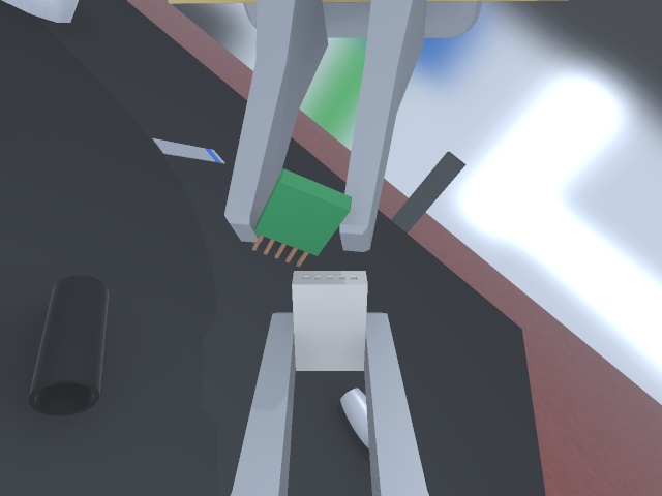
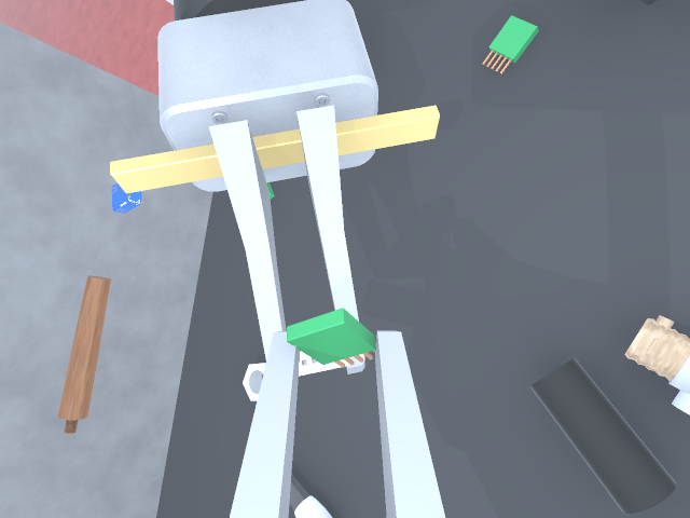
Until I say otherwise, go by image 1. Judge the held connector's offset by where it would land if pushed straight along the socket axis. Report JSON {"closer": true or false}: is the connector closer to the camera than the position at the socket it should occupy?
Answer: {"closer": false}
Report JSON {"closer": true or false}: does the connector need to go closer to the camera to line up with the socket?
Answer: {"closer": true}
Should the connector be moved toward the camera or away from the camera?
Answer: toward the camera
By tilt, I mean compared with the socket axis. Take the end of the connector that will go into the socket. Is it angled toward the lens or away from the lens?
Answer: Away from the lens
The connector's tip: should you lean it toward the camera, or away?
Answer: toward
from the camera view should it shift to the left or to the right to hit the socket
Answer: to the right
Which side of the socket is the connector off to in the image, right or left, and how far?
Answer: Left, 11.3 mm
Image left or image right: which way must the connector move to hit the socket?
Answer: Image right
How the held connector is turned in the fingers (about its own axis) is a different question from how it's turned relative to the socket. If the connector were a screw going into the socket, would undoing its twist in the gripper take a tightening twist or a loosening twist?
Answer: It would take a tightening twist of 4 degrees.
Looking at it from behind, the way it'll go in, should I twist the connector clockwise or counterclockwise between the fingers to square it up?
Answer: clockwise
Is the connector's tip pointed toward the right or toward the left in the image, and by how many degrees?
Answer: Toward the left, 22°
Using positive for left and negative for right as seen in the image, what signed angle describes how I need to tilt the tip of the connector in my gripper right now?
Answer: -22°
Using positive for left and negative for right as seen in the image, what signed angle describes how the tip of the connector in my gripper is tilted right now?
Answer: 22°
